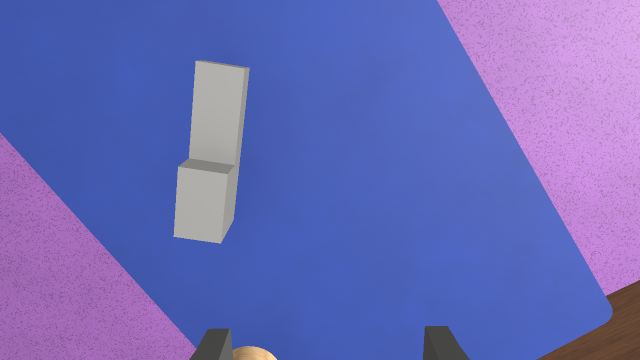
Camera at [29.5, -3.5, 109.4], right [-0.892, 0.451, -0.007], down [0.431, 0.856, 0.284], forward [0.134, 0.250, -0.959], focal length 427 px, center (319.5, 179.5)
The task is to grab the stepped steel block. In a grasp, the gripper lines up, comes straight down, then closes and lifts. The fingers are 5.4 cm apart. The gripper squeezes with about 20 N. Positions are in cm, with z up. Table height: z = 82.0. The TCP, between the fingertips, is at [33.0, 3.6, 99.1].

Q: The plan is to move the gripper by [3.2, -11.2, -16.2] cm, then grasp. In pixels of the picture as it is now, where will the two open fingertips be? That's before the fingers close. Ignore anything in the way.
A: [145, 42] and [236, 41]

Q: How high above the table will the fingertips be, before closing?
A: 0.9 cm

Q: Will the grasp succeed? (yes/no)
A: no
